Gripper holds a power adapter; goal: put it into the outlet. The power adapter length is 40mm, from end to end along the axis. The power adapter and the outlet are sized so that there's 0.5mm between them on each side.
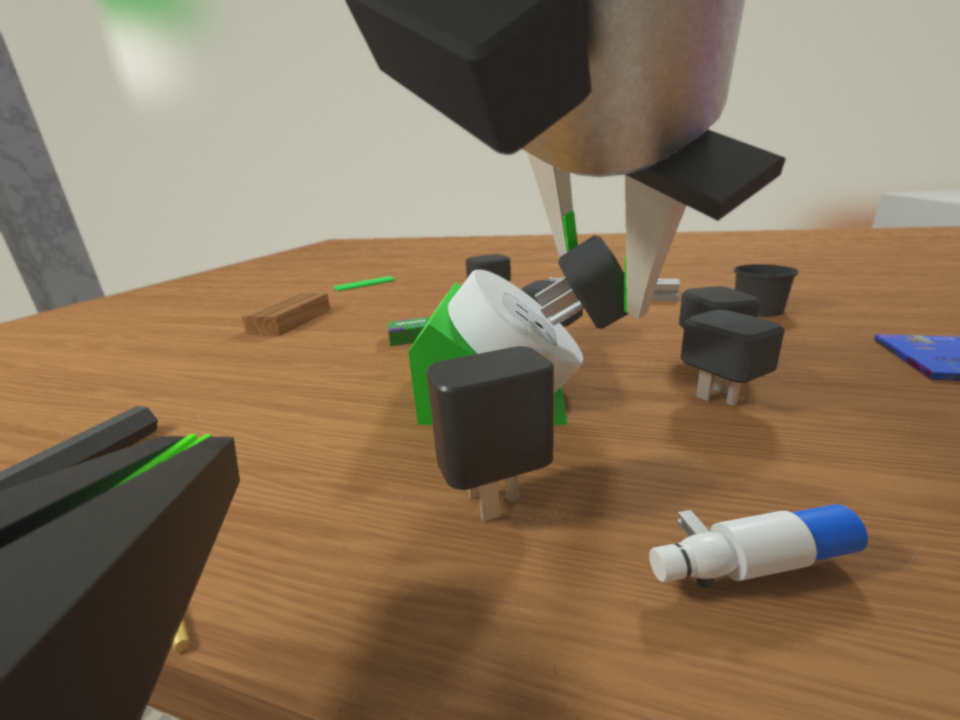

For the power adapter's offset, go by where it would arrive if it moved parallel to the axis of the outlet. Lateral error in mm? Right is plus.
5 mm

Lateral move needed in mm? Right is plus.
-5 mm

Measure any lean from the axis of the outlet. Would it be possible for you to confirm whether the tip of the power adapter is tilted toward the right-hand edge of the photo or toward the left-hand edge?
It is tilted toward the left-hand edge.

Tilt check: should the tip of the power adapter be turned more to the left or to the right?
right

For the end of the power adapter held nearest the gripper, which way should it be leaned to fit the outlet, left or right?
left
